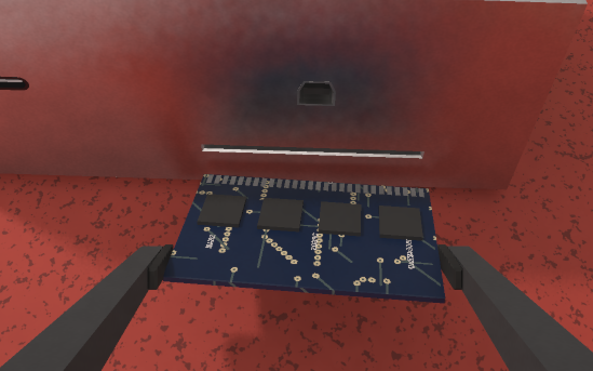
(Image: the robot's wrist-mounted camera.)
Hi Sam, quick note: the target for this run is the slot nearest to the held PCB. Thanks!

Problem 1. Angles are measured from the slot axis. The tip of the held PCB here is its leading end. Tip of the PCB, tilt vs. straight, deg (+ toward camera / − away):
-21°
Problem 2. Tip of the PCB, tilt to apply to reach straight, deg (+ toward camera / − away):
21°
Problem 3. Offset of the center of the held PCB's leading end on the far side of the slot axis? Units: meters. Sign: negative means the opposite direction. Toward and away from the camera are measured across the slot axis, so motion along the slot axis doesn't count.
0.001
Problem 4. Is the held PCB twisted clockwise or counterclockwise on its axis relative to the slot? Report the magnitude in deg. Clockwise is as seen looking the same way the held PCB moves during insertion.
2 deg counterclockwise
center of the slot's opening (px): [312, 151]
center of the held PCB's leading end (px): [314, 183]
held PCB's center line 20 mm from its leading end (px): [308, 233]
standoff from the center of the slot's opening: 0.009 m
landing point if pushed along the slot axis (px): [315, 154]
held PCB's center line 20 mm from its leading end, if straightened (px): [314, 254]
